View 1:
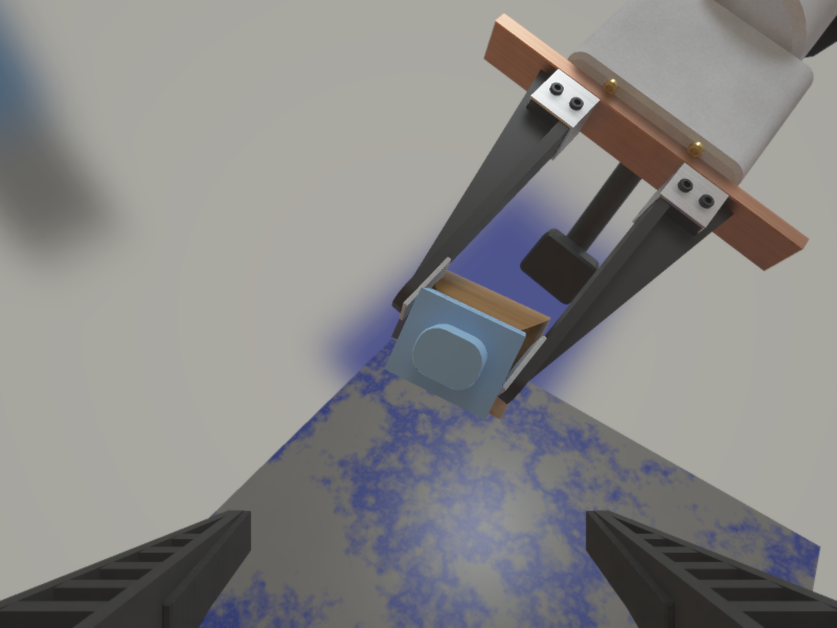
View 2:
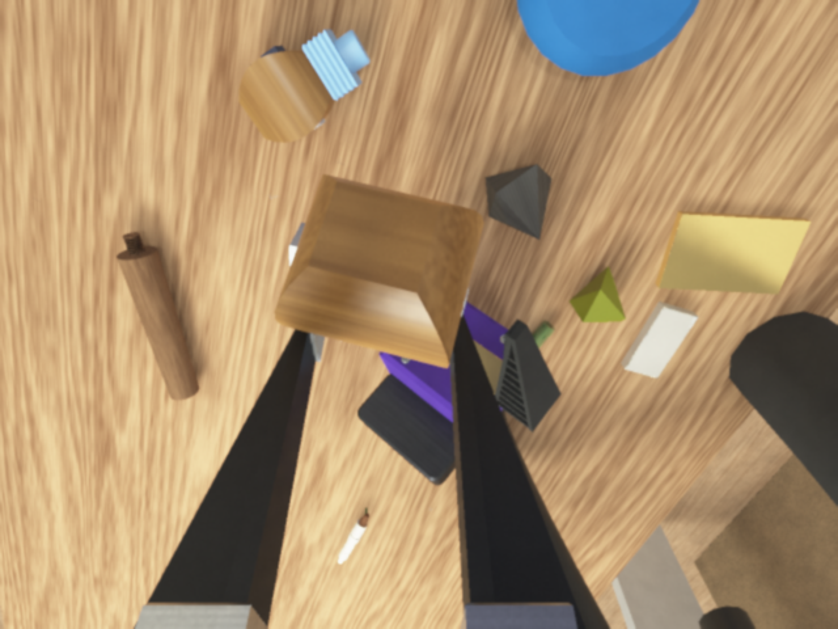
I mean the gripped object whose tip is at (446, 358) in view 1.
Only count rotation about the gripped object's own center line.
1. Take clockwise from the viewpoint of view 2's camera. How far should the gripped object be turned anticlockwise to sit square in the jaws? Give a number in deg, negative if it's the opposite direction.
15

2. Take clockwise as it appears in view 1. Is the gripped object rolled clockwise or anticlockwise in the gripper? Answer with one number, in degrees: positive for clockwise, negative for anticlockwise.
-15
